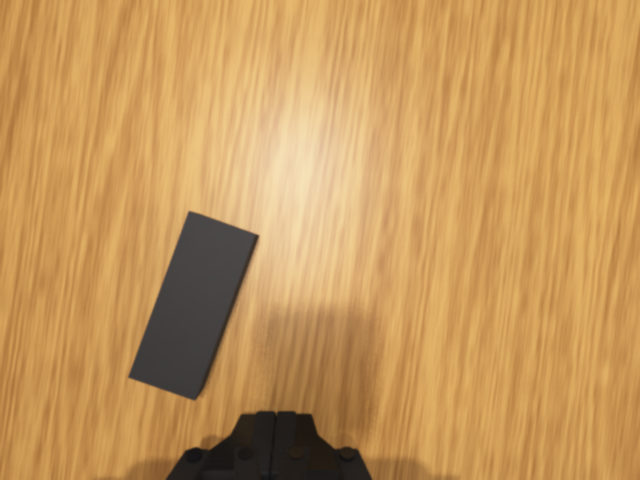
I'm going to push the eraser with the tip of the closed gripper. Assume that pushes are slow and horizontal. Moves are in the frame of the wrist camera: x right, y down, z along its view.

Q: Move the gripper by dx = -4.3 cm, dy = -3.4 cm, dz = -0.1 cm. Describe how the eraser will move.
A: It slides, and turns clockwise by about 50° (seen from above).

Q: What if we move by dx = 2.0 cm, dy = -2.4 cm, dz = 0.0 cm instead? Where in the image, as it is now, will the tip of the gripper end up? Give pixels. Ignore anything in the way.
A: (334, 355)
